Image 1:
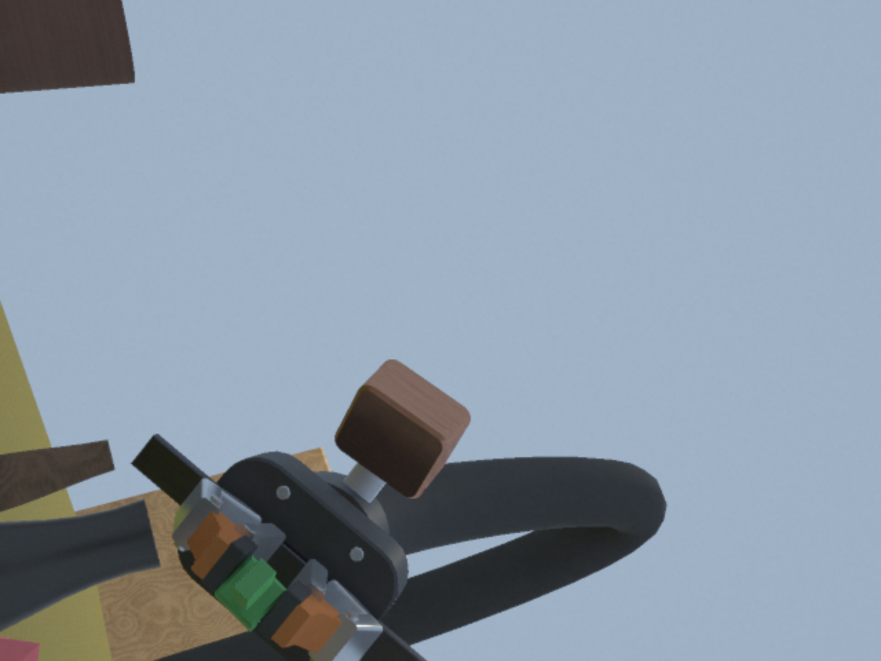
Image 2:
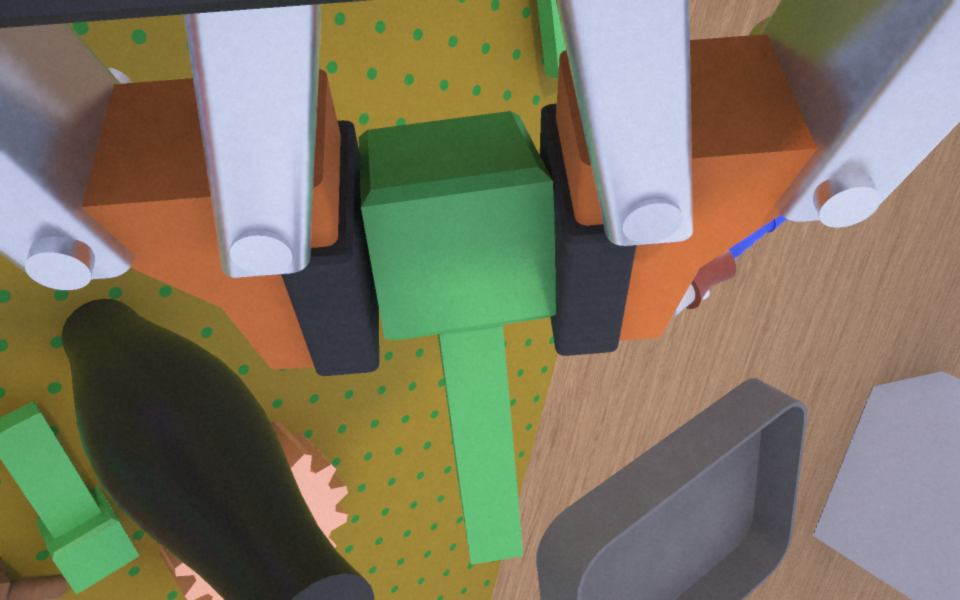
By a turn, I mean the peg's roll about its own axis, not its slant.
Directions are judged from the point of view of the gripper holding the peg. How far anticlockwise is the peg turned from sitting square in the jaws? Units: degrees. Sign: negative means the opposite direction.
4.2

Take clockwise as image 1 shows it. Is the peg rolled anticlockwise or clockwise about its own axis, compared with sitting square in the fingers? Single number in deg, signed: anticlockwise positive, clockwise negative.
-4.2

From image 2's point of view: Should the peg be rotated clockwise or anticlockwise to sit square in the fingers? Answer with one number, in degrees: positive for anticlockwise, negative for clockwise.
-4.2
